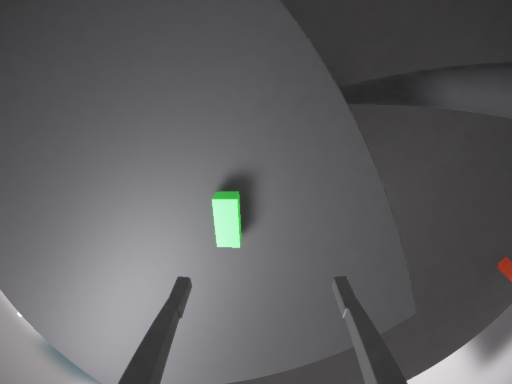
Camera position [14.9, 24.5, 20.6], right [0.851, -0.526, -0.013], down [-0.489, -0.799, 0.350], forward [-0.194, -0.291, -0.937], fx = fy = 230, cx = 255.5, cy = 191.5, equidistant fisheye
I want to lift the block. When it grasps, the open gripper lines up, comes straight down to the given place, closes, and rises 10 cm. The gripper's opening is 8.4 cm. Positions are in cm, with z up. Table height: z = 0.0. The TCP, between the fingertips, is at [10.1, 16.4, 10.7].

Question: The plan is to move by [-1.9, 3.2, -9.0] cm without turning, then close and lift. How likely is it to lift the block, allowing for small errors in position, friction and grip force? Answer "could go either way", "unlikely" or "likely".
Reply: likely

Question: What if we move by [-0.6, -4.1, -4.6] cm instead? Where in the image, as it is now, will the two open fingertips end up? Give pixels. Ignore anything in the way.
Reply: [230, 279] and [329, 277]

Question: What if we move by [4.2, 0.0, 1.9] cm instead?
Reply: [249, 279] and [408, 267]

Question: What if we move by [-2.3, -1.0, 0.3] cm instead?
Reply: [174, 306] and [305, 310]

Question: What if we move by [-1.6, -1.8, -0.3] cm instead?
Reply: [193, 303] and [319, 304]
